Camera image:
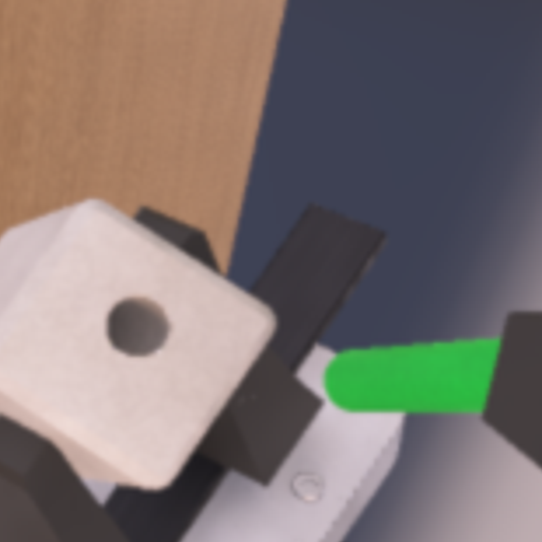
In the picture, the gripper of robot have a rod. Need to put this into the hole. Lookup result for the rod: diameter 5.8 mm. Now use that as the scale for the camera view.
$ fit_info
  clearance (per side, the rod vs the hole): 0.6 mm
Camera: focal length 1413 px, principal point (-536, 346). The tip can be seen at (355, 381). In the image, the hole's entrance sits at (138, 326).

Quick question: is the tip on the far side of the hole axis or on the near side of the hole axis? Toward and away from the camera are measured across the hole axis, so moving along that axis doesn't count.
far side
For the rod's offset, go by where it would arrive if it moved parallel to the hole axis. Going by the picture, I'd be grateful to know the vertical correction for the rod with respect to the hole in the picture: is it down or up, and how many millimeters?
Up, 7.2 mm
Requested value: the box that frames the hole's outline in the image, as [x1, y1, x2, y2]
[107, 296, 170, 357]
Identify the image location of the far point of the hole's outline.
(170, 324)
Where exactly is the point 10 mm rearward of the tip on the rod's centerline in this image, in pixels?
(424, 378)
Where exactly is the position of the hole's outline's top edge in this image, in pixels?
(135, 296)
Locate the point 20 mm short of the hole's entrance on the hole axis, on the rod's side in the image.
(220, 316)
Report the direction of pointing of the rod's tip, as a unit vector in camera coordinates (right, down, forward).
[0.03, 0.05, 1.00]
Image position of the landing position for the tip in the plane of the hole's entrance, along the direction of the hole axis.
(211, 384)
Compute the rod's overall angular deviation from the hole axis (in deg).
2 degrees
